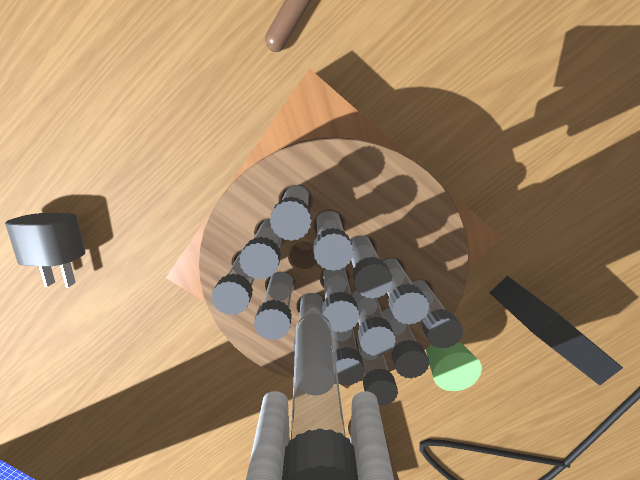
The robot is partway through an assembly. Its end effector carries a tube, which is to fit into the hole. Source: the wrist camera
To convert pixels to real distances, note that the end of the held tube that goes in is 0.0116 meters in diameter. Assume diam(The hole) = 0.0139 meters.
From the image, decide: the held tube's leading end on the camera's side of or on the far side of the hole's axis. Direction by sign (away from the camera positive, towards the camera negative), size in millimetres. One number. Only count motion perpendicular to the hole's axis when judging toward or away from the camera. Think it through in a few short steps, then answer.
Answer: Leading end at [312, 311], hole at [304, 256]
Gap along the axis ≈ 40.8 mm
Pushed straight in, it lands at [313, 264]
Its miss has a component of 7.8 px away from the camera
Scale that way ≈ 1.91 px/mm
Offset = 7.8 / 1.91 = 4.1 mm
Answer: 4.1
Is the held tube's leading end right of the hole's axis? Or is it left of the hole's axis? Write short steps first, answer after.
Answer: Leading end at [312, 311], hole at [304, 256]
Gap along the axis ≈ 40.8 mm
Pushed straight in, it lands at [313, 264]
Its miss has a component of 9.2 px right
Scale that way ≈ 2.08 px/mm
Offset = 9.2 / 2.08 = 4.4 mm
Answer: Right
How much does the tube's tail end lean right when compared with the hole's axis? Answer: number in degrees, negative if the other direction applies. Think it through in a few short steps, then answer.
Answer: Leading end at [312, 311]
50 mm back along its center line: [318, 443]
If it were straight, that would be at [312, 443]
The difference has a component of 6.1 px right
At about 4.82 px/mm, that's 6.1 / 4.82 = 1.3 mm
Its tail end leans asin(1.3 / 50) = 1° that way, so its leading end points left
Answer: 1
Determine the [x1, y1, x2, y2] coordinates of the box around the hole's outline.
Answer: [289, 242, 318, 269]
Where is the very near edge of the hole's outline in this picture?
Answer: [304, 242]
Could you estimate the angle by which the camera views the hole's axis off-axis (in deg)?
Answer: 23
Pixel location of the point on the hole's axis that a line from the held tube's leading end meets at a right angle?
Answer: [300, 300]
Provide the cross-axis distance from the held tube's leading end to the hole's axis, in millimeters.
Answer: 6.0
